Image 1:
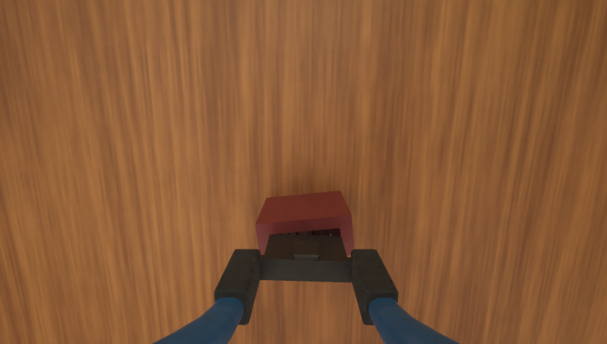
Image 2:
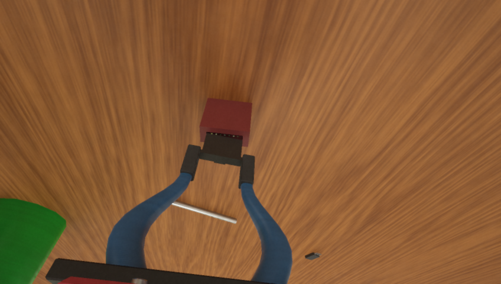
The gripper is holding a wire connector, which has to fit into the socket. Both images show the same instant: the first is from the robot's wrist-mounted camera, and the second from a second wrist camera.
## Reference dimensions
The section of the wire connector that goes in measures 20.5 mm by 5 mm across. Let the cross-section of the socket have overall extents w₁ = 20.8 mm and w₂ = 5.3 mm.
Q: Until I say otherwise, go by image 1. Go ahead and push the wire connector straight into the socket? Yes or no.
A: No. Turn the wire connector 8 degrees anticlockwise, as seen from its rear end. Then guide it straight in.
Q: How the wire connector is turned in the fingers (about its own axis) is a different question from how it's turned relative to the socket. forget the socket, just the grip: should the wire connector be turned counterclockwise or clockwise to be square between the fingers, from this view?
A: counterclockwise
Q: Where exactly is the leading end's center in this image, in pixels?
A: [305, 243]
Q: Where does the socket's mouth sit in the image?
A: [305, 239]
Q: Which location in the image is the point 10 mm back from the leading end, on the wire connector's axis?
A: [305, 260]
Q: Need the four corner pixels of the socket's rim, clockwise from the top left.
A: [269, 234], [340, 227], [341, 244], [271, 251]
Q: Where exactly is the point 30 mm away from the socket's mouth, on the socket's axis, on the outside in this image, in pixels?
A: [306, 307]
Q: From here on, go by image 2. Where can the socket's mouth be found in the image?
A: [224, 137]
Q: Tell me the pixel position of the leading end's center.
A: [224, 139]
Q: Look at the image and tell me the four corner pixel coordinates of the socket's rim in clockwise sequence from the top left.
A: [206, 131], [243, 135], [242, 142], [206, 138]
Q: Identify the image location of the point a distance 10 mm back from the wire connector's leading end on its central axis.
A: [221, 152]
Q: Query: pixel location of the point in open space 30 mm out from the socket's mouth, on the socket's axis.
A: [216, 180]
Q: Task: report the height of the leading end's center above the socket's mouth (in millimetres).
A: 1.9
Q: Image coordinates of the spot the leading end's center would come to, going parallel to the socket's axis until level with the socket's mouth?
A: [224, 136]
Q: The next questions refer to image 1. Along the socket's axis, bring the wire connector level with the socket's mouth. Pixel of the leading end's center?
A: [305, 240]
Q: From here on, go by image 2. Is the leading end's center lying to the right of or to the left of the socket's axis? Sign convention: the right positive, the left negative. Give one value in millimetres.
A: 0.0
